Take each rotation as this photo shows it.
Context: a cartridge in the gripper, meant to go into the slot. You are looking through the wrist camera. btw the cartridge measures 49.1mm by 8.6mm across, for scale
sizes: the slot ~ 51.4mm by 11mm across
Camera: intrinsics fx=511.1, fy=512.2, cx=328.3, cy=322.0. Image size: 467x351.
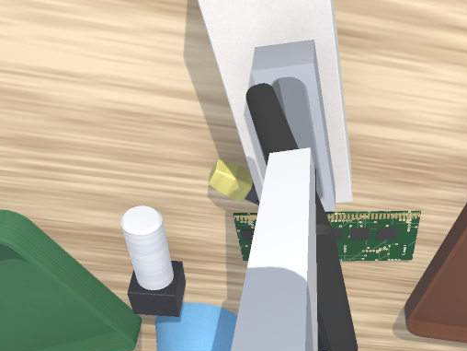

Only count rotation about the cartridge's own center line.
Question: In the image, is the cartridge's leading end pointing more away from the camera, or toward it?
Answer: Away

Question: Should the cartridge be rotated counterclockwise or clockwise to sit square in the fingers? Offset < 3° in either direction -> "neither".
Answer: neither
